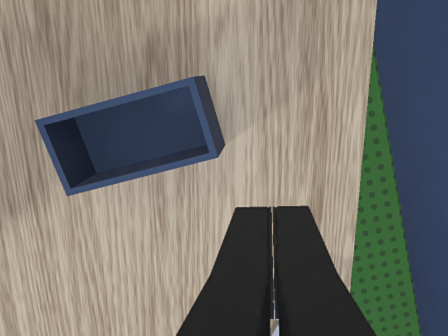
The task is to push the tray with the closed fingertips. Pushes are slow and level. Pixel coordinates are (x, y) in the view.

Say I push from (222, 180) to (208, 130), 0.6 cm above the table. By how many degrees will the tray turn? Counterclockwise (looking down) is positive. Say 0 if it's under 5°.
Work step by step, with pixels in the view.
In the view, it goes mostly up.
The center of mass is at (140, 132). Projected to the push's height, it's at (144, 130).
The push's line passes right of the center of mass.
Pushing up, right of the center of mass, turns it counterclockwise.
Answer: 21
